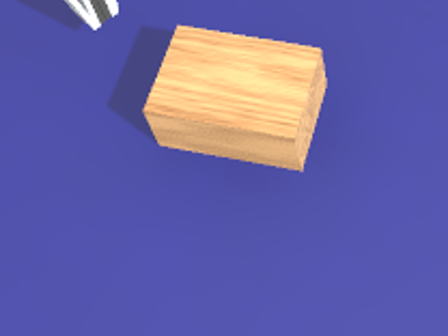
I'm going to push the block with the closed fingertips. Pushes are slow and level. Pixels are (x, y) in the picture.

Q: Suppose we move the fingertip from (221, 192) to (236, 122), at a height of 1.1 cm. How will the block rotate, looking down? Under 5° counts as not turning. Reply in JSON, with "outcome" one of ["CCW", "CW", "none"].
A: {"outcome": "none"}
